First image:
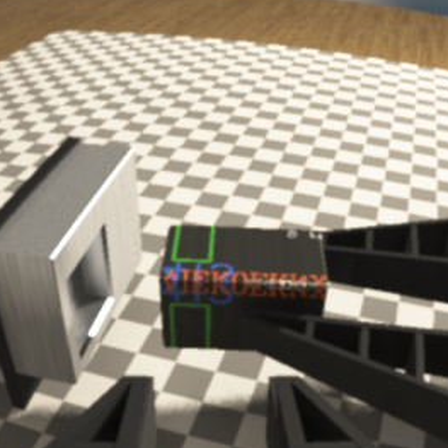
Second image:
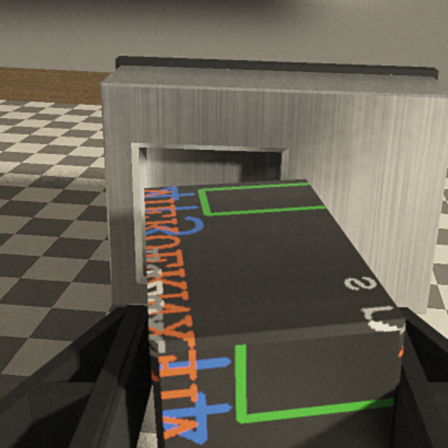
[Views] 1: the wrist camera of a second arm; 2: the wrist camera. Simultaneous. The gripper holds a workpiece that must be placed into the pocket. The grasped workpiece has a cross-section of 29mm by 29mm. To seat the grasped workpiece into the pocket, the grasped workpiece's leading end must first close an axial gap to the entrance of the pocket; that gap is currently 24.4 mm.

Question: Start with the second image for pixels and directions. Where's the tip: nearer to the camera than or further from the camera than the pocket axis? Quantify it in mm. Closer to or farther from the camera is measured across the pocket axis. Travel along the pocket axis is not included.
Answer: 3.3 mm nearer

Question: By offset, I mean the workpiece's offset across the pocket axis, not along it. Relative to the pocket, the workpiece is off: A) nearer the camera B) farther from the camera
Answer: A

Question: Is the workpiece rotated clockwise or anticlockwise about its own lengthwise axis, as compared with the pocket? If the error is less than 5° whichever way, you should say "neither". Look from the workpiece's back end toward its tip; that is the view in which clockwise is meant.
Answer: neither

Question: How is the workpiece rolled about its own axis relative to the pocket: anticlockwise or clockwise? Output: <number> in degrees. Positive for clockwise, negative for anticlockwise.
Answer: -2

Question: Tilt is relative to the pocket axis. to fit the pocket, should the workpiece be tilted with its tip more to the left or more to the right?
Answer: right

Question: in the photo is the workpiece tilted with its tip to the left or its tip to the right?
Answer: left

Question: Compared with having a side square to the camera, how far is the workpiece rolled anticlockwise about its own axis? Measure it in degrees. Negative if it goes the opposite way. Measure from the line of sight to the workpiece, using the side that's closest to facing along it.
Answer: -14
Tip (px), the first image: (165, 285)
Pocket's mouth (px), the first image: (92, 290)
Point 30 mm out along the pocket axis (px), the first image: (177, 303)
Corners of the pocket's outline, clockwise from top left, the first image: (104, 227), (112, 298), (81, 355), (68, 281)
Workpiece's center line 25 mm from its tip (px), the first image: (240, 288)
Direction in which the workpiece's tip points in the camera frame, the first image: [-1.00, -0.04, 0.03]
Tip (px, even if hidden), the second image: (227, 254)
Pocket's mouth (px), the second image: (209, 218)
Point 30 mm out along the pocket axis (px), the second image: (197, 280)
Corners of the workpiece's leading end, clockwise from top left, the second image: (149, 190), (299, 182), (296, 311), (158, 323)
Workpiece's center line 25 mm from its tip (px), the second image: (247, 324)
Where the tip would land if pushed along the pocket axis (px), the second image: (232, 208)
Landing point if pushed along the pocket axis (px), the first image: (97, 275)

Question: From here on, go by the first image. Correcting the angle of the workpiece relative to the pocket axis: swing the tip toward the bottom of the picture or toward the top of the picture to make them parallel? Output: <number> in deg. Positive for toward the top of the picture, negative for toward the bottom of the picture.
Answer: 6

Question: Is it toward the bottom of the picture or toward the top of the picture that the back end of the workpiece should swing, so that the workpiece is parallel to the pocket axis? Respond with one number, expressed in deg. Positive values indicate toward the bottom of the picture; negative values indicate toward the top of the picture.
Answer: 6
